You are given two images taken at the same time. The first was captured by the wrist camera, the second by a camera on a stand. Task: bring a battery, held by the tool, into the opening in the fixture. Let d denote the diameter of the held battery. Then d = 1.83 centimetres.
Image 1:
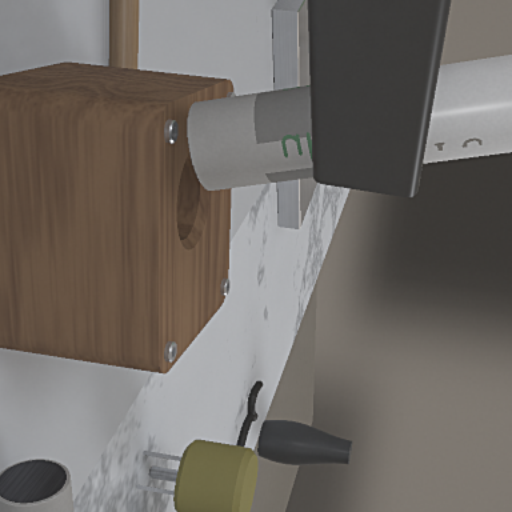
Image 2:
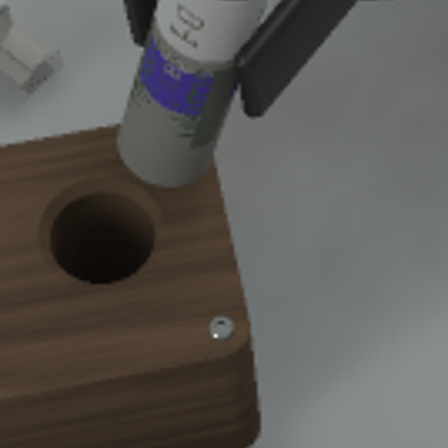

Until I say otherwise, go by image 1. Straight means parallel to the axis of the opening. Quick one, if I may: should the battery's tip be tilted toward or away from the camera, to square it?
Toward

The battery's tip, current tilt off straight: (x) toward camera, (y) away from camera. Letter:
y

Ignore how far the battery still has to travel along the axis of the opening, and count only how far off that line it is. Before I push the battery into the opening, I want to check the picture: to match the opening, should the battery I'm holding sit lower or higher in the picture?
lower

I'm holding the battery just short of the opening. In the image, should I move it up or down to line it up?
down

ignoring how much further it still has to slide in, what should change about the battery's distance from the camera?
make it farther

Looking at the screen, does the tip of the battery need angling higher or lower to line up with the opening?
Higher
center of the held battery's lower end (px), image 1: (202, 147)
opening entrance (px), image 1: (194, 198)
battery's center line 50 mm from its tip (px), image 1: (442, 113)
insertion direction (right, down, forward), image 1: [-0.98, -0.14, 0.13]
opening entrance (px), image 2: (101, 232)
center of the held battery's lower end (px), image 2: (164, 146)
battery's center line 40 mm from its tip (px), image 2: (202, 32)
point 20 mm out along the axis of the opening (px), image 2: (91, 179)
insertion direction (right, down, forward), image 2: [-0.02, 0.43, 0.90]
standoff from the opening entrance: 5.7 mm
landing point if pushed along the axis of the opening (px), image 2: (167, 161)
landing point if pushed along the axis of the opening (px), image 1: (175, 143)
